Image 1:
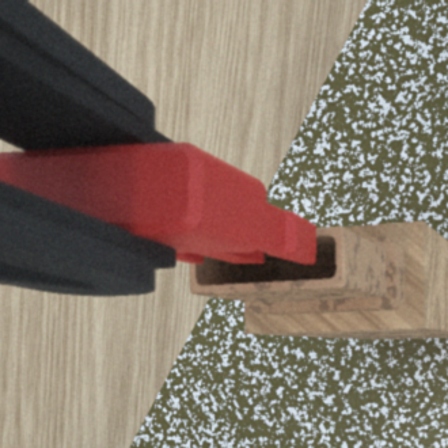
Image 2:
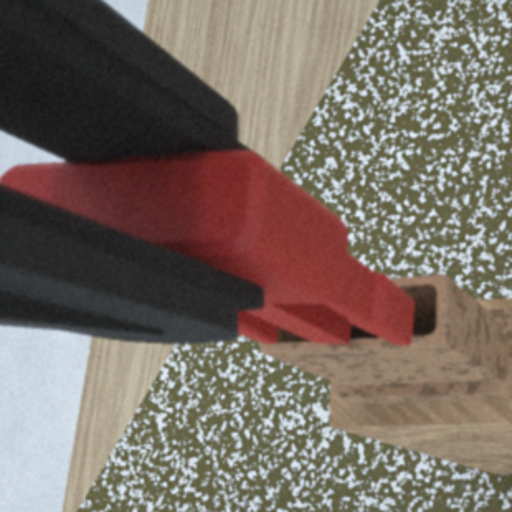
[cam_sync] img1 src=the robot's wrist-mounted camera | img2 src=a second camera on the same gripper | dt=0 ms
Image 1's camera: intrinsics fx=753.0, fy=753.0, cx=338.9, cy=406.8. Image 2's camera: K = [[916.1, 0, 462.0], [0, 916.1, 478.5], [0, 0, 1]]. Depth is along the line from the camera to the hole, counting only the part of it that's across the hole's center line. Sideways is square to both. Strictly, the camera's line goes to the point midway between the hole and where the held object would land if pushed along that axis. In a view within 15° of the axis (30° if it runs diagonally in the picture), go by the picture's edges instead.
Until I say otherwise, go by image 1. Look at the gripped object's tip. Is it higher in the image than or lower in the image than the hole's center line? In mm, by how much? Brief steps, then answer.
Tip at (251, 244), hole at (263, 261)
Gap along the axis ≈ 4.4 mm
Pushed straight in, it lands at (262, 248)
Its miss has a component of 12.1 px up in the image
Scale that way ≈ 6.07 px/mm
Offset = 12.1 / 6.07 = 2.0 mm
Answer: higher, 2.0 mm

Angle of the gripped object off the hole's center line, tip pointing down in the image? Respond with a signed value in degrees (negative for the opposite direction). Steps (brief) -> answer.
Tip at (251, 244)
30 mm back along its center line: (150, 212)
If it were straight, that would be at (150, 212)
The difference has a component of 0.0 px up in the image
At about 8.23 px/mm, that's 0.0 / 8.23 = 0.0 mm
Its back end leans asin(0.0 / 30) = 0° that way
Answer: 0

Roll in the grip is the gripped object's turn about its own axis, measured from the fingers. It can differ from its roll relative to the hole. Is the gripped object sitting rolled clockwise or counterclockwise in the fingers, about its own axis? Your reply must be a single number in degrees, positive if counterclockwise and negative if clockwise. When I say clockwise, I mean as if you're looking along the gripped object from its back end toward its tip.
-3

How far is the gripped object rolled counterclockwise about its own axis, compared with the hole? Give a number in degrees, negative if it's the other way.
-3

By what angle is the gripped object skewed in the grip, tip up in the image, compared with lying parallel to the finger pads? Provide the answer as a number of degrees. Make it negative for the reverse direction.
4
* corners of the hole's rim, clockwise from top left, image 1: (194, 245), (335, 234), (336, 278), (195, 286)
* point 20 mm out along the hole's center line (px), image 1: (206, 245)
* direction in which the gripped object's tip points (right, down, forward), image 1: [0.31, -0.07, 0.95]
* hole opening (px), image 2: (349, 314)
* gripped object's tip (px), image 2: (336, 322)
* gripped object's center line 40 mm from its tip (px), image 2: (145, 220)
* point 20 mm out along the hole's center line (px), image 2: (277, 273)
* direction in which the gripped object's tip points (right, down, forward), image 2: [0.31, 0.07, 0.95]
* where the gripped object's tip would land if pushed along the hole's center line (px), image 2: (350, 329)
